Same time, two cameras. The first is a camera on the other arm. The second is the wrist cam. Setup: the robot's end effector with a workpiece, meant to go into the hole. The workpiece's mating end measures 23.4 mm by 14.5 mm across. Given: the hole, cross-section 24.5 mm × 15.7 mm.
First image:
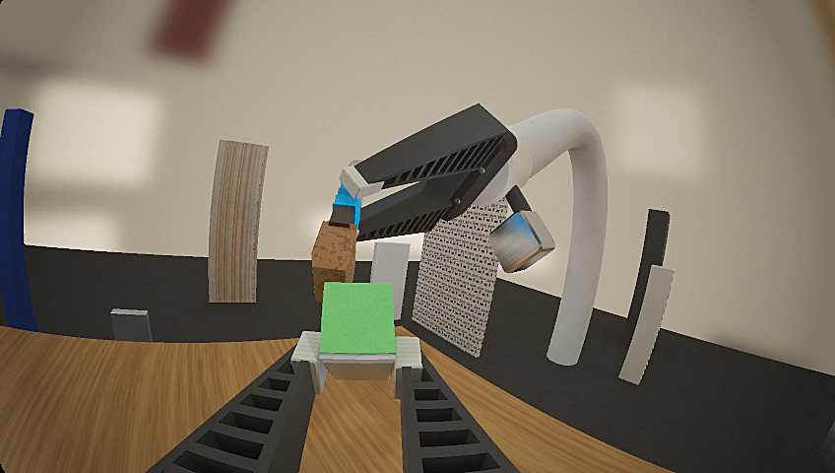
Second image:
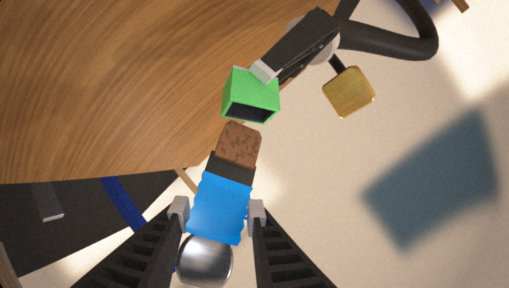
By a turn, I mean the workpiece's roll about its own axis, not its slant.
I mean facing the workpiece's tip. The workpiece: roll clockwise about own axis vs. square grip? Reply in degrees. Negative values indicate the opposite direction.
-16

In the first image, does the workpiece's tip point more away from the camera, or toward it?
Toward
